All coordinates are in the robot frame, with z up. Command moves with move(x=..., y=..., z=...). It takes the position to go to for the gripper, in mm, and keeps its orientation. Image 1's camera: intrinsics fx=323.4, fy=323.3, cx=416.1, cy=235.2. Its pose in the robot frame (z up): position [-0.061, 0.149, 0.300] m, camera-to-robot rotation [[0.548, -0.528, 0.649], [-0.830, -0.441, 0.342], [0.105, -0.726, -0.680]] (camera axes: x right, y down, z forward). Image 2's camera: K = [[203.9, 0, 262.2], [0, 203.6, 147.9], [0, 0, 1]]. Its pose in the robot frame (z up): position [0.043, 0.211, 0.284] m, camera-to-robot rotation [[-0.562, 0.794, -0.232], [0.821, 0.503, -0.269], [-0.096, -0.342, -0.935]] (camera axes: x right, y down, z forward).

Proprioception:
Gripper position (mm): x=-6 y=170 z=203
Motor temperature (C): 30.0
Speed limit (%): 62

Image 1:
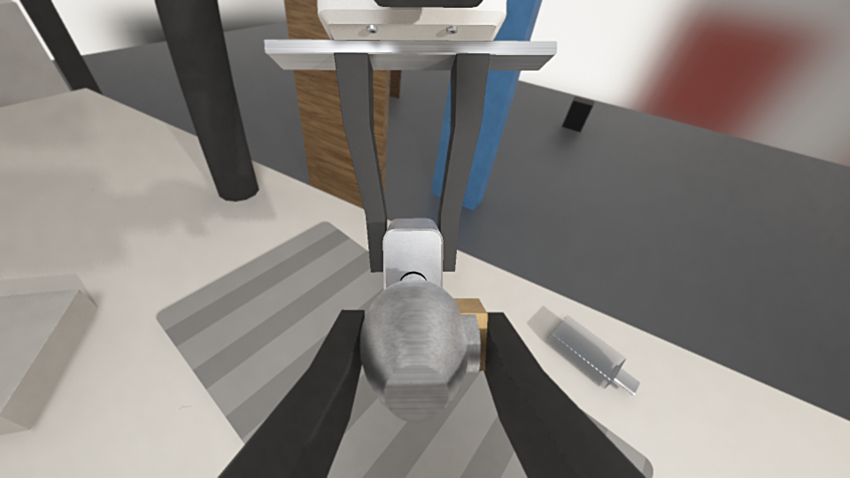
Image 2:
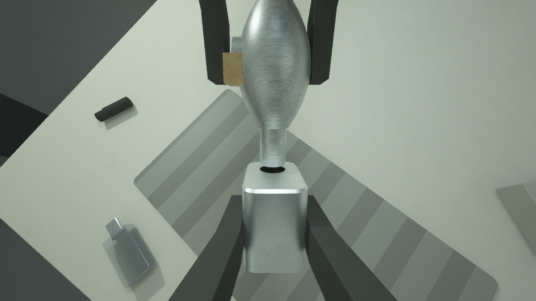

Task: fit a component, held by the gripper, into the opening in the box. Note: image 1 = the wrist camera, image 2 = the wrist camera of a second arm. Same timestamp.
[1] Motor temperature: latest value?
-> 30.0 C

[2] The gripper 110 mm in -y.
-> move(x=-6, y=60, z=203)
